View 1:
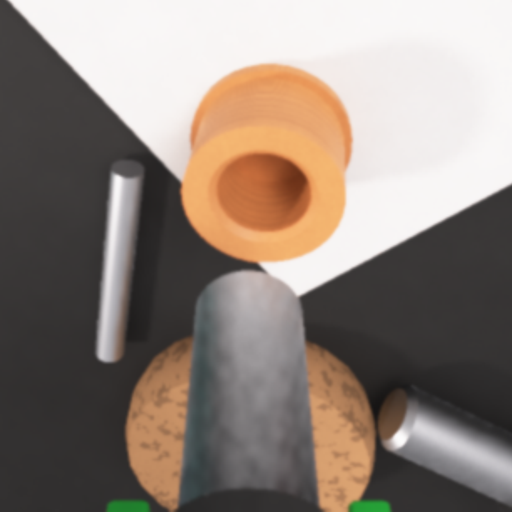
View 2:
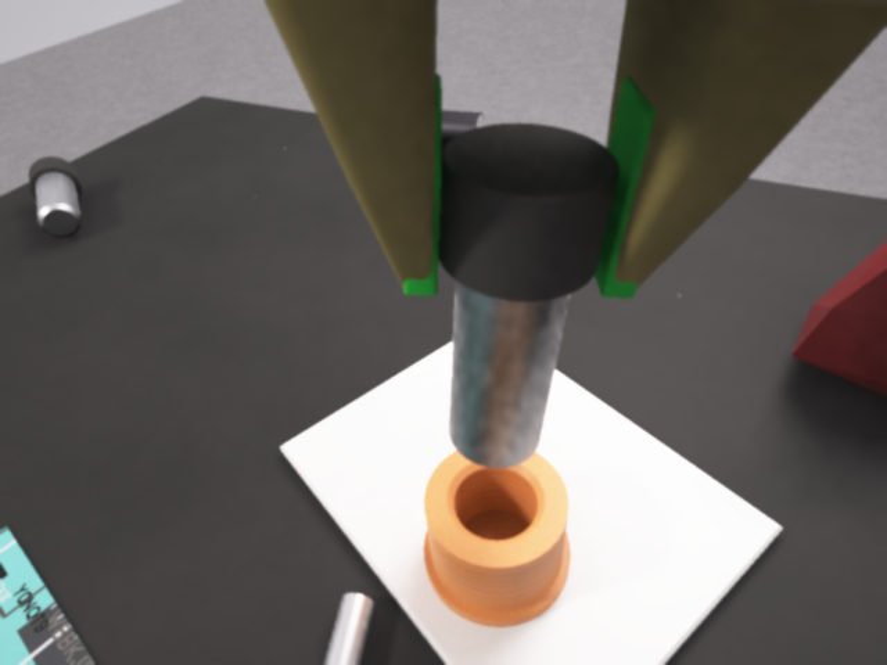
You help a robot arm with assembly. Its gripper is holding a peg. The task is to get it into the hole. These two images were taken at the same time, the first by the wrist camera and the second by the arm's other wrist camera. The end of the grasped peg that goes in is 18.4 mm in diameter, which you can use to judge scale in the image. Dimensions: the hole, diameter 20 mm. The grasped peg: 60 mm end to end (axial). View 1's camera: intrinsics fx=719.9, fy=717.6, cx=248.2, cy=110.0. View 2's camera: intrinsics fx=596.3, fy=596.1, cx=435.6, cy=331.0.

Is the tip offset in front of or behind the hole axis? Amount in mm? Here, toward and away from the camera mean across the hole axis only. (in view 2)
in front, 3.7 mm
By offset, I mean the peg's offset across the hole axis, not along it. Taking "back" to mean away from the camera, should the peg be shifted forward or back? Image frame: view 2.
back
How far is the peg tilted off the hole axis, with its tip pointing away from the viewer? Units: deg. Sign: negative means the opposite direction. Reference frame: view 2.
-1
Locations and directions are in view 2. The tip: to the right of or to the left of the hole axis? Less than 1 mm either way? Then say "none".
none
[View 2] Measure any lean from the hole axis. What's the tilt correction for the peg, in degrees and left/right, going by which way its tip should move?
5° right
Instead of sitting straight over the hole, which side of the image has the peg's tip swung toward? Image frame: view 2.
Left
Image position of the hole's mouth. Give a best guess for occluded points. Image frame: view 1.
(263, 198)
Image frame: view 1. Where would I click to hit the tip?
(248, 304)
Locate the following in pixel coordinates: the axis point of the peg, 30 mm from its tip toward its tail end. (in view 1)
(248, 454)
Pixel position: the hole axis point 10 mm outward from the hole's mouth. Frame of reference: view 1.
(259, 227)
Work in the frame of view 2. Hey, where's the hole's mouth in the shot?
(495, 498)
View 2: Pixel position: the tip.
(493, 436)
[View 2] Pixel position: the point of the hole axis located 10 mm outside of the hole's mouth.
(495, 473)
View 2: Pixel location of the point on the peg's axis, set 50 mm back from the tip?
(521, 217)
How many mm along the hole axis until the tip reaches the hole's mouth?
27.7 mm
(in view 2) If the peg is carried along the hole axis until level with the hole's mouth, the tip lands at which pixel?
(494, 511)
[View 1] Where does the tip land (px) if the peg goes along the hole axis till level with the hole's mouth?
(261, 212)
